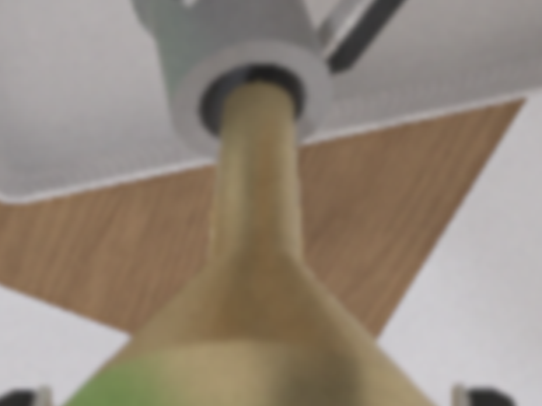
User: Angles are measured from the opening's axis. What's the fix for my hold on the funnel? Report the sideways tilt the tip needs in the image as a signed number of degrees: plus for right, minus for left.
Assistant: -11°
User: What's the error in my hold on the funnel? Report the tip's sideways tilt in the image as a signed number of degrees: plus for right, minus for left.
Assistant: 11°
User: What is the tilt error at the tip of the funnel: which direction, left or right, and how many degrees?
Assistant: Right, 11°
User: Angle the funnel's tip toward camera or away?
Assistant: toward
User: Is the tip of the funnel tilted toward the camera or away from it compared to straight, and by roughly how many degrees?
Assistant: Away from the camera, 3°
